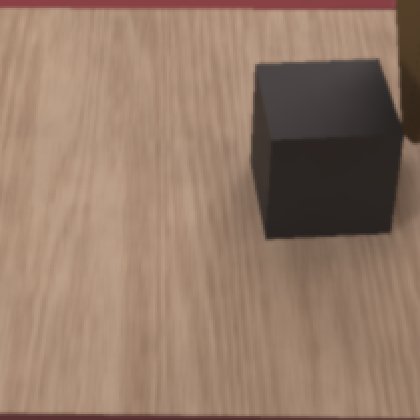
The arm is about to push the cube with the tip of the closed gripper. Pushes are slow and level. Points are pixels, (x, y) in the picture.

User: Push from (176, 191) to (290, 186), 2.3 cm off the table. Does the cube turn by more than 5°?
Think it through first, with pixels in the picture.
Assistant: In the picture, it goes mostly right.
The center of mass is at (322, 148). Projected to the push's height, it's at (322, 154).
The push's line passes below the center of mass.
Pushing right, below the center of mass, turns it counterclockwise.
Answer: Yes.
